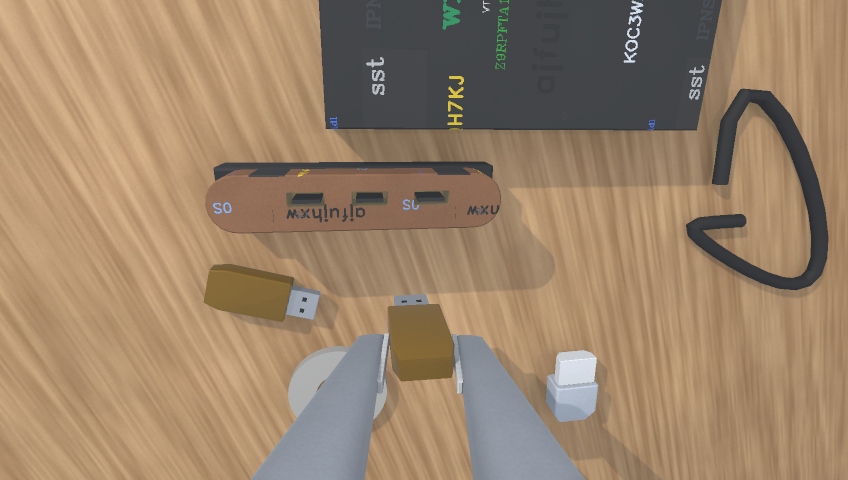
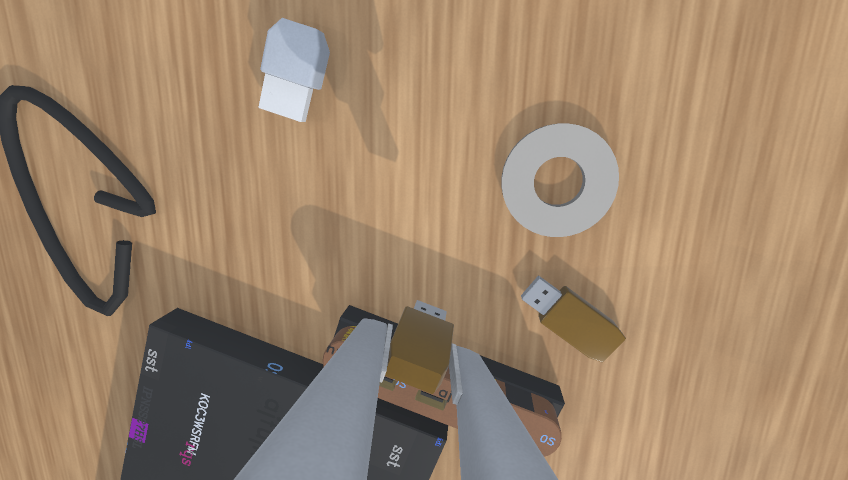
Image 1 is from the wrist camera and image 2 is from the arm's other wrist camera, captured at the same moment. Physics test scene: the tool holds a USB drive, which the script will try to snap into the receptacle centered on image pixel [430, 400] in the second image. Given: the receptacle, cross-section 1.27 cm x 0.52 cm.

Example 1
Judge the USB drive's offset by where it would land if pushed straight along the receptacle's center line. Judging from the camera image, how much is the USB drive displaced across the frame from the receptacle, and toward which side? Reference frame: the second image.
8 mm toward the left
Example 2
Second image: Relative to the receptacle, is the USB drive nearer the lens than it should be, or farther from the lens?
Nearer
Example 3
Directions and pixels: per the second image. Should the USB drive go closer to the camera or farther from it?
Farther
